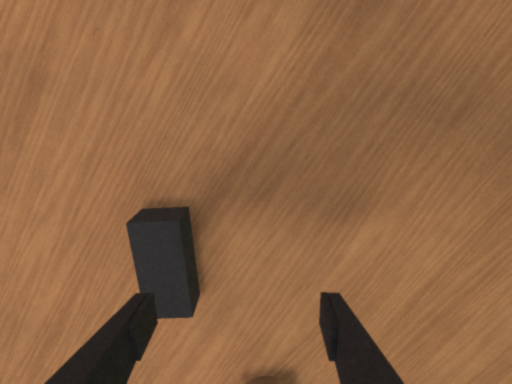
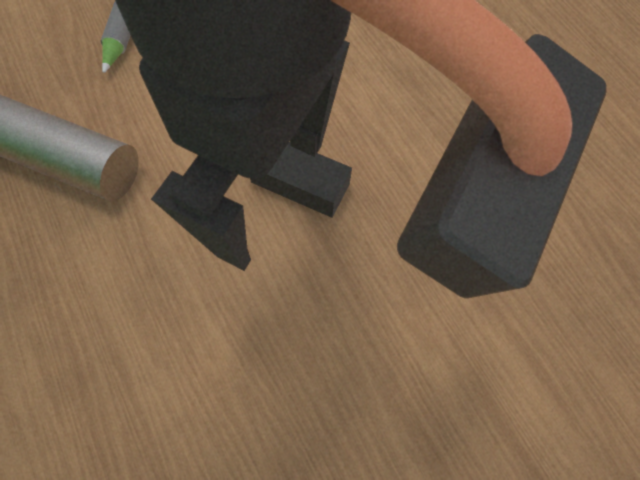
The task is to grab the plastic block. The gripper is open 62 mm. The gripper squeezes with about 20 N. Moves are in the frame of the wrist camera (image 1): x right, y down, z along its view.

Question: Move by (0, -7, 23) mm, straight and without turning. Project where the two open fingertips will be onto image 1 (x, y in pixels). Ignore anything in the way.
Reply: (174, 272) and (309, 272)

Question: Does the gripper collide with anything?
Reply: No

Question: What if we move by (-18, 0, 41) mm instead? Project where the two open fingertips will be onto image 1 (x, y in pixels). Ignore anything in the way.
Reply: (147, 277) and (266, 276)

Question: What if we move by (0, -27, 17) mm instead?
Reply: (169, 231) and (311, 230)

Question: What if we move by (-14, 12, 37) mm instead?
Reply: (153, 302) and (276, 302)

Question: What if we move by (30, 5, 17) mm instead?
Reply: (237, 303) and (380, 303)

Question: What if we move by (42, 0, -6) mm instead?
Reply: (266, 313) and (439, 313)

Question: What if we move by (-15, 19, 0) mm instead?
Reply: (117, 357) and (280, 357)

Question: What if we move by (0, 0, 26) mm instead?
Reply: (174, 286) and (307, 285)
